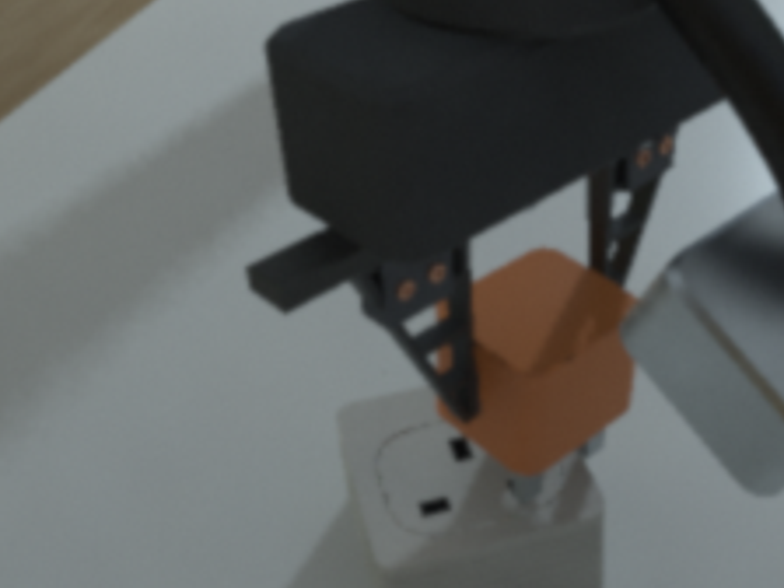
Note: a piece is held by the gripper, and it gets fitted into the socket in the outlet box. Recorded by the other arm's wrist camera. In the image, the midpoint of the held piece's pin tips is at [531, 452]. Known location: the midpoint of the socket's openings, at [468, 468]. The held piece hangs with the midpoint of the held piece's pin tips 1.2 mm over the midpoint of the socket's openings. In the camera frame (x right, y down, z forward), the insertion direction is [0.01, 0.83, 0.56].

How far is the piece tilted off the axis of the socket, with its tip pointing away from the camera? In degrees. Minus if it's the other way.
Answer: +2
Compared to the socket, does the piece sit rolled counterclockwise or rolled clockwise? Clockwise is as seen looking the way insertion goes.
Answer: counterclockwise
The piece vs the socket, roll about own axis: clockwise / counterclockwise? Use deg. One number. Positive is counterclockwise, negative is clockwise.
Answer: +27
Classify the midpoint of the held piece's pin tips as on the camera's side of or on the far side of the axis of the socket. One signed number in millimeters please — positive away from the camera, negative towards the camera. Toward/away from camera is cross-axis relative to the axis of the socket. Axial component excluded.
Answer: +3.2
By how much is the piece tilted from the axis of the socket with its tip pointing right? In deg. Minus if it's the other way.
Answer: -4
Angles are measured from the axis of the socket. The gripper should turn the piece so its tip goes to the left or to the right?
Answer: So the tip goes to the right.
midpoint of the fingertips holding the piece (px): [535, 368]
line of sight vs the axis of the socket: 46 degrees
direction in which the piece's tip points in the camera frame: [-0.06, 0.82, 0.57]
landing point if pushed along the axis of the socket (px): [531, 455]
